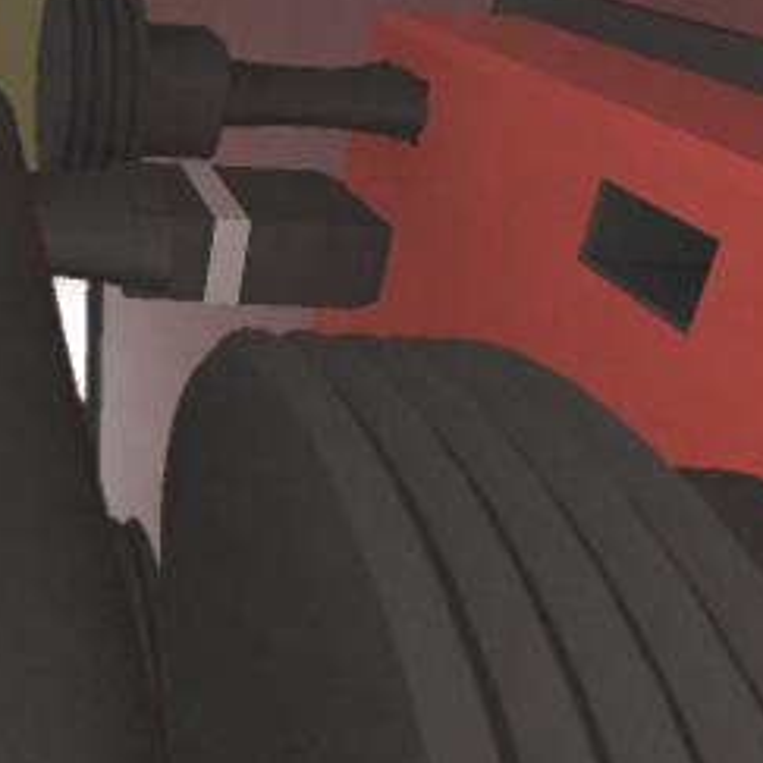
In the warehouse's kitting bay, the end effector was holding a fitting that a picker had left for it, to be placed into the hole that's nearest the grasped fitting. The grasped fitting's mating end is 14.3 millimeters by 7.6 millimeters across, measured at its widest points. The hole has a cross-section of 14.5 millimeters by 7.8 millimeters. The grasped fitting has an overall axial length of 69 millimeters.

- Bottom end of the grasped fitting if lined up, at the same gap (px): (358, 236)
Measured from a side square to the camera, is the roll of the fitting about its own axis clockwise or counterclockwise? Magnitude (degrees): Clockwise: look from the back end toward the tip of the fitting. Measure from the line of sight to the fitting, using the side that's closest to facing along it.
Clockwise, 22 degrees
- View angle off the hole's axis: 54 degrees
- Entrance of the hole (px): (641, 251)
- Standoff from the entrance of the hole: 0.0258 m
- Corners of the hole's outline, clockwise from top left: (603, 183), (713, 244), (684, 328), (581, 257)
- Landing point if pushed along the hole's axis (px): (641, 251)
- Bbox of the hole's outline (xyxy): [581, 183, 713, 328]
